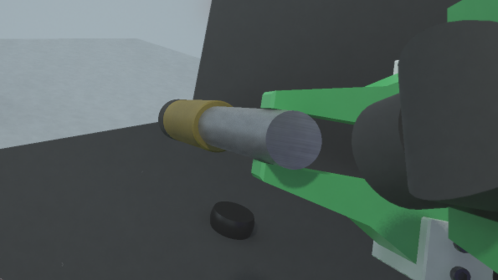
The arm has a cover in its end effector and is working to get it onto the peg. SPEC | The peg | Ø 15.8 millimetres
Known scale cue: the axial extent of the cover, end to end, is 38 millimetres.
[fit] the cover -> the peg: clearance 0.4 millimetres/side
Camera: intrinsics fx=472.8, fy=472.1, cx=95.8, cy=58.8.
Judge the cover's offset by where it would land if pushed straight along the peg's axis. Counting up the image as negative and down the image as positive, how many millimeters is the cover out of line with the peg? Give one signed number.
-1.2 mm
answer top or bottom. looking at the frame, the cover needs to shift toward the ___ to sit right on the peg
bottom
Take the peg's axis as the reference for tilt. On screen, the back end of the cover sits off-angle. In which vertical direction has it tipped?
Up
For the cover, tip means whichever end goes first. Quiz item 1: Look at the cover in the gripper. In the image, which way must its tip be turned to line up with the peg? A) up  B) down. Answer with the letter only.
A
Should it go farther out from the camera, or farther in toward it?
Farther in toward the camera, 6.7 mm.
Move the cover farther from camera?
No
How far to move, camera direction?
6.7 mm toward the camera.
